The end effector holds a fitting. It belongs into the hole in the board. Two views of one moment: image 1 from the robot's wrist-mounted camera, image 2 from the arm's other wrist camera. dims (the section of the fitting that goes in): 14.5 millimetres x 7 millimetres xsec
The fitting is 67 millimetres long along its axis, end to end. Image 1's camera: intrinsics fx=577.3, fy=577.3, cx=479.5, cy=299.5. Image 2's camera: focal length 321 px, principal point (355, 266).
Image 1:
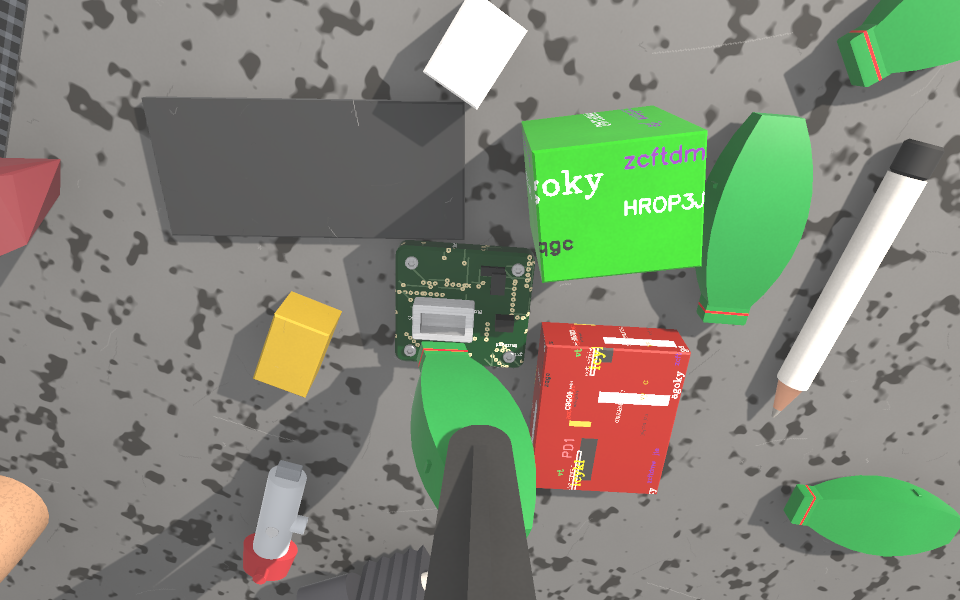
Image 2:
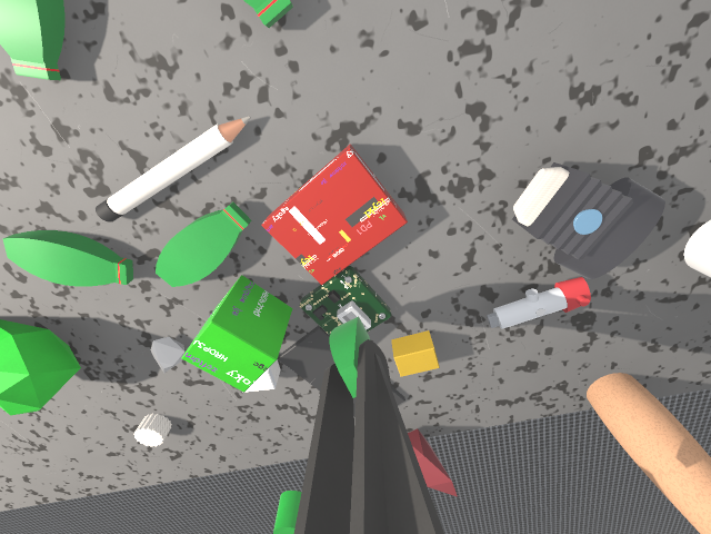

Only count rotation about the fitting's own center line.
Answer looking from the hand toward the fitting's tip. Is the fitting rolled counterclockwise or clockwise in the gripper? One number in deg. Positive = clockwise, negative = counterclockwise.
14
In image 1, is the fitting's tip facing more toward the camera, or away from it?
Away
